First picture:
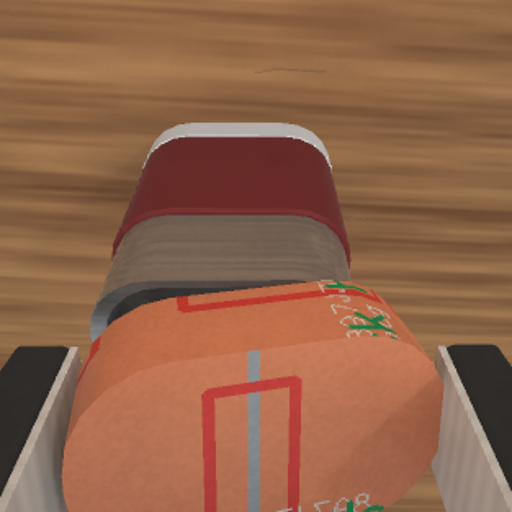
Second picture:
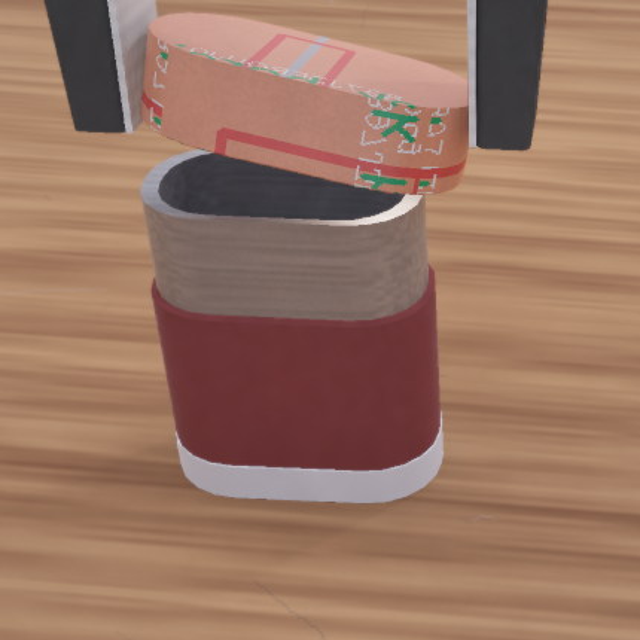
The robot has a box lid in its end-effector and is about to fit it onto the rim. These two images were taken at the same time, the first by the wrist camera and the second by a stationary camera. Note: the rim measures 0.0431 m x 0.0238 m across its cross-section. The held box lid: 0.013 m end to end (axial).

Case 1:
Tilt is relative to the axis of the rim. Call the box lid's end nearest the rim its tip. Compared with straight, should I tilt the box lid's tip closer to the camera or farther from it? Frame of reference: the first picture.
Closer to the camera.
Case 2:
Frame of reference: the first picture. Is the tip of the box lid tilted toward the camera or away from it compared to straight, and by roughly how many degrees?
Away from the camera, 12°
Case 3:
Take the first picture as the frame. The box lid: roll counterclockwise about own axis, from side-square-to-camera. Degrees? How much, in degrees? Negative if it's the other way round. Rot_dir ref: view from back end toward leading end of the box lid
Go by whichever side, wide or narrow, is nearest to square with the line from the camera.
-12
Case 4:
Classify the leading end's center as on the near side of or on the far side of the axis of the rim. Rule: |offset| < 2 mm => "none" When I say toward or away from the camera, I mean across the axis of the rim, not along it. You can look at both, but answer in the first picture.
none
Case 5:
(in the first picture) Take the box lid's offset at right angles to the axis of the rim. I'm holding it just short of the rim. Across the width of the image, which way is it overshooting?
To the right.
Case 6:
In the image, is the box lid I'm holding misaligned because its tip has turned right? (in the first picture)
No
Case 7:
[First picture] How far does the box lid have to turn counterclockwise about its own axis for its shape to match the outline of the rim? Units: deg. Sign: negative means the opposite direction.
1
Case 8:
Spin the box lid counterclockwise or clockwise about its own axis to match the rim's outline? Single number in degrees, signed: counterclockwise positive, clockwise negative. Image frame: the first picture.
1
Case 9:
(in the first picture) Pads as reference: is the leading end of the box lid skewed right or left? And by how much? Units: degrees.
11 deg left
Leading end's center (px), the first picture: (249, 375)
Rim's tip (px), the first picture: (226, 338)
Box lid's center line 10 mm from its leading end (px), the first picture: (263, 429)
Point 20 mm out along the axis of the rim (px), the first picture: (216, 467)
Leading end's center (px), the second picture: (305, 144)
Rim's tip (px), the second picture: (284, 184)
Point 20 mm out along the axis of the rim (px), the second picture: (270, 61)
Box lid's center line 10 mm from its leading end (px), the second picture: (315, 79)
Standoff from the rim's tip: 6.9 mm
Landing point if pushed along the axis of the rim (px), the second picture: (309, 185)
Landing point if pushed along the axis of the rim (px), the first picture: (250, 337)
